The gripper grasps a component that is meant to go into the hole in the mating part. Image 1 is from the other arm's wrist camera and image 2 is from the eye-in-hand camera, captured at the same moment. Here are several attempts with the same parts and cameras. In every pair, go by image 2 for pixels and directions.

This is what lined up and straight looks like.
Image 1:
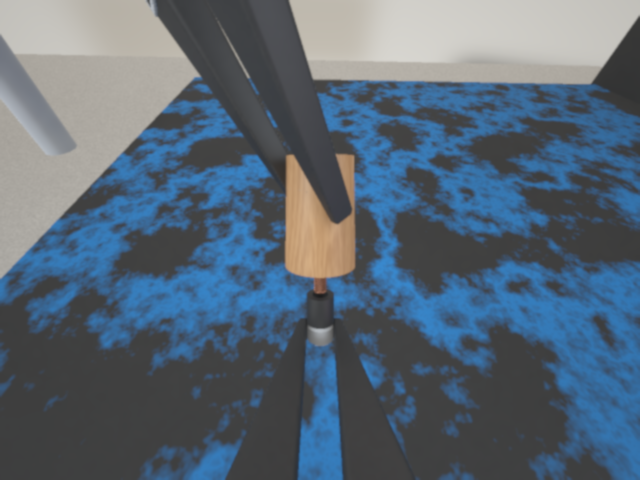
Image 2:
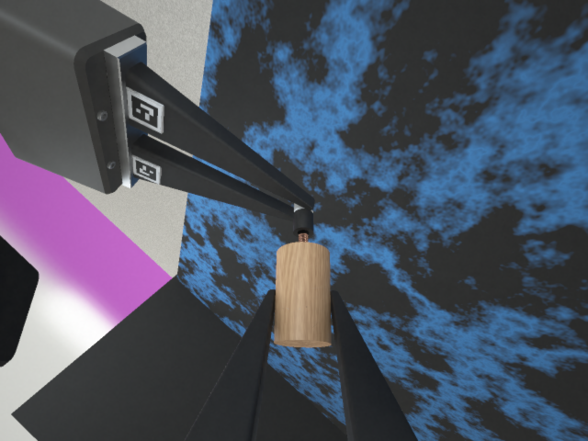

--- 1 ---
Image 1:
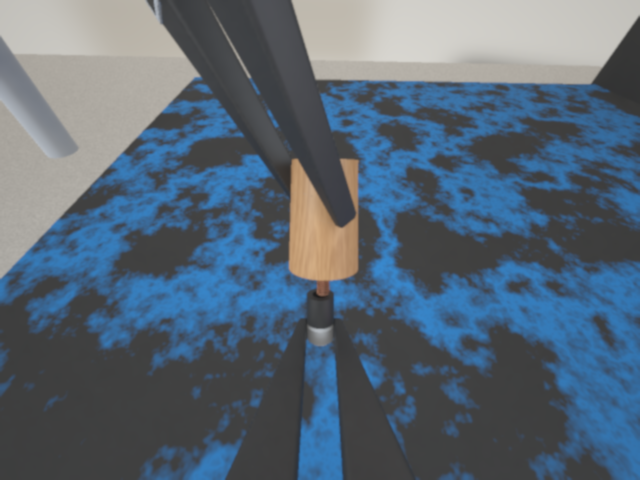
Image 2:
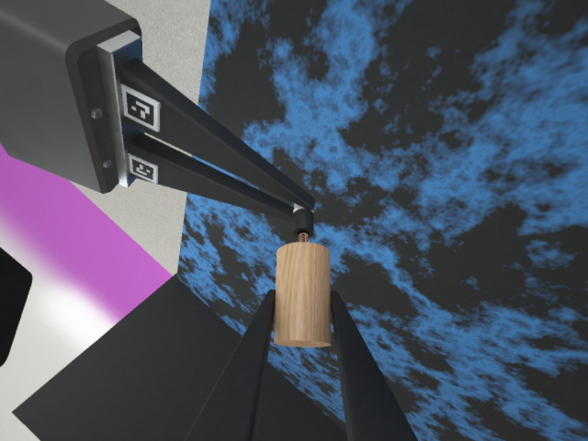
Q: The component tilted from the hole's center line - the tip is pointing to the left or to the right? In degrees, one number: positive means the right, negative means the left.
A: 0
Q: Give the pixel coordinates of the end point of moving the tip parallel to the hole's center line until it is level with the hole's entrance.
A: [303, 234]
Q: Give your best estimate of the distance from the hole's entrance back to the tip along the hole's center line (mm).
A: 0.2

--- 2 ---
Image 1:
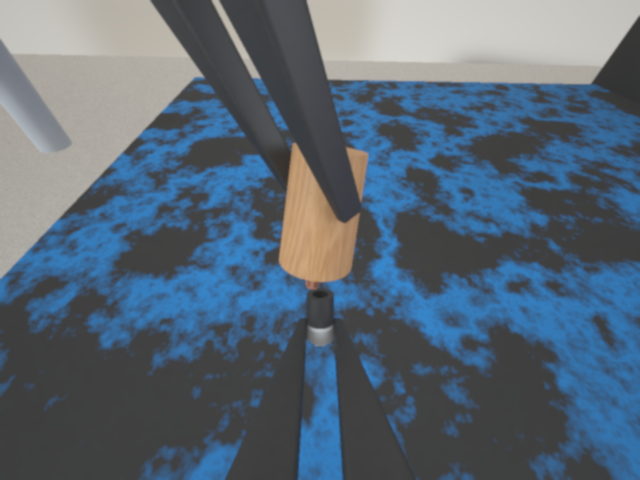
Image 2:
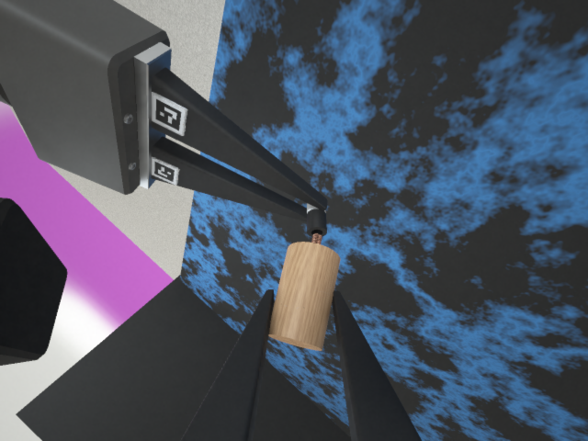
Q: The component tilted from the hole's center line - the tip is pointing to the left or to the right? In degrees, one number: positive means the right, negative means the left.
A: 12
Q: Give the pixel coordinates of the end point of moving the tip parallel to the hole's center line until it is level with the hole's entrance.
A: [317, 229]
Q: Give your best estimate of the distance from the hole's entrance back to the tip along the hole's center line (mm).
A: 5.2

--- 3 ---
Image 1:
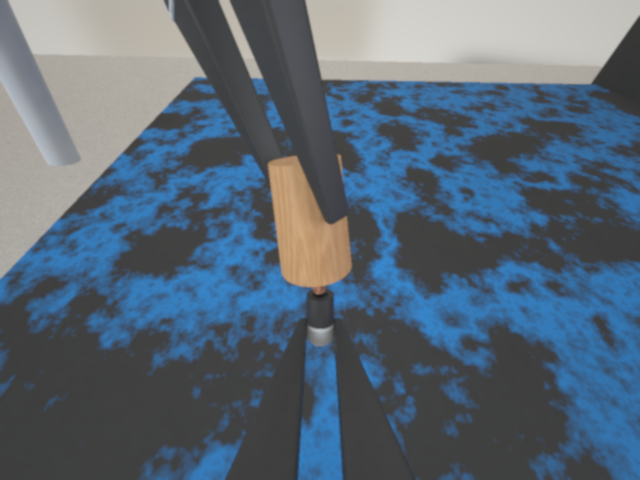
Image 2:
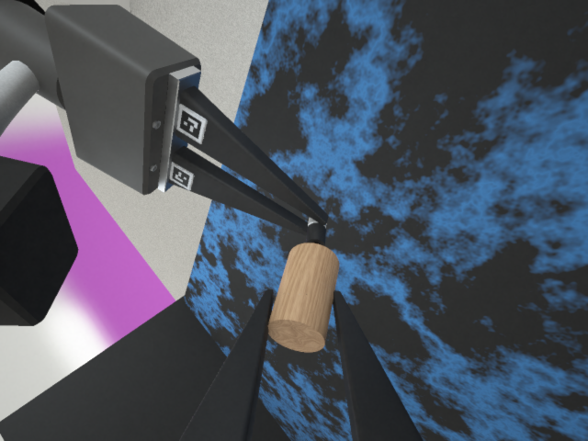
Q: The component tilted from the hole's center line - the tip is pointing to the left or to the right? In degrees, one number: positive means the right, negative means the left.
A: 6
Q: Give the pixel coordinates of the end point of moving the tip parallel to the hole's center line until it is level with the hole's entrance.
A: [317, 245]
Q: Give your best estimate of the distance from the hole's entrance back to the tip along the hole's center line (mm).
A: 1.3

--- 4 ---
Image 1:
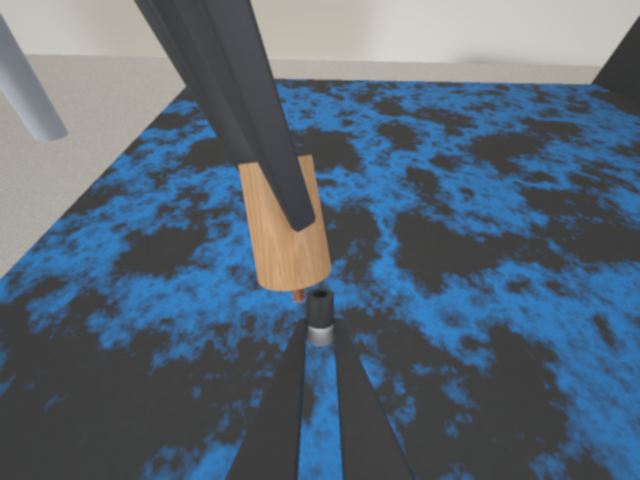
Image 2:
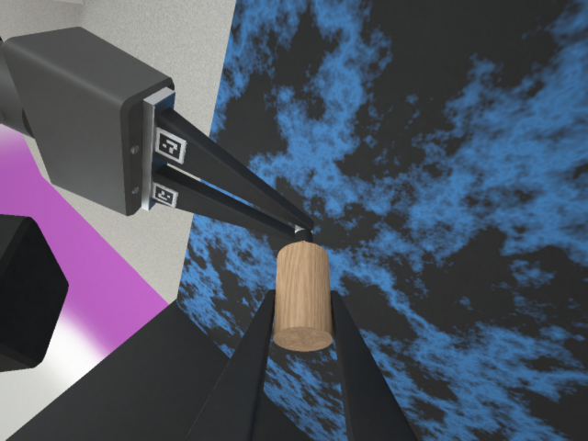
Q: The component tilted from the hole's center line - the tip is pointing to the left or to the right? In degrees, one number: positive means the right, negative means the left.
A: 0
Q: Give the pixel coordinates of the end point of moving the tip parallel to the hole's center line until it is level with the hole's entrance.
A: [302, 242]
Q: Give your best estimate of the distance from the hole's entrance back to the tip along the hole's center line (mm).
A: 0.5

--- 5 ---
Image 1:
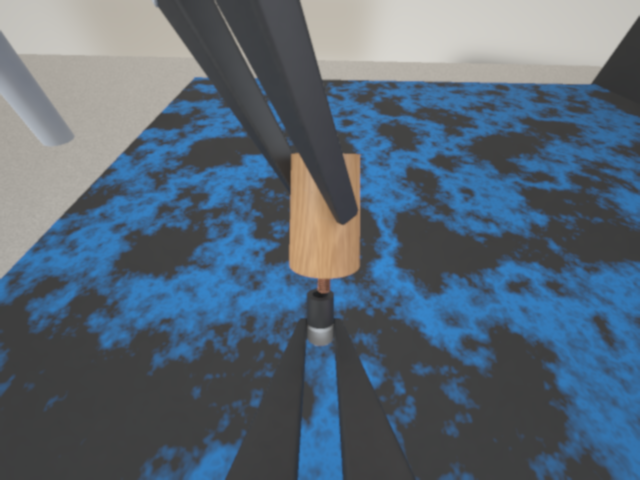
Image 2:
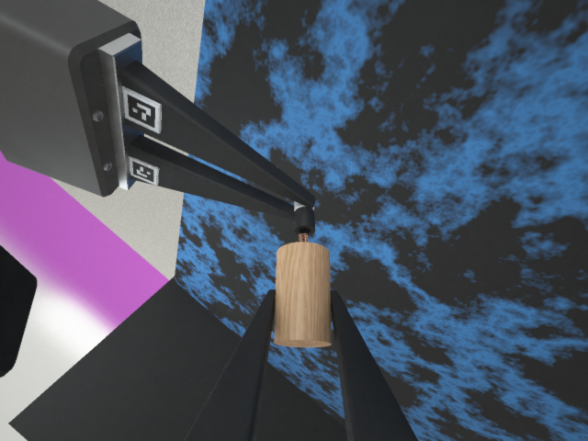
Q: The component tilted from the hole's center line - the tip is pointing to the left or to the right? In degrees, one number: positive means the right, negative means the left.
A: 2
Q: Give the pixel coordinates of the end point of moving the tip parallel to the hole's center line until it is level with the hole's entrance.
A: [303, 232]
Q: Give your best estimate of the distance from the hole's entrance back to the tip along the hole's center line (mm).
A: 2.3
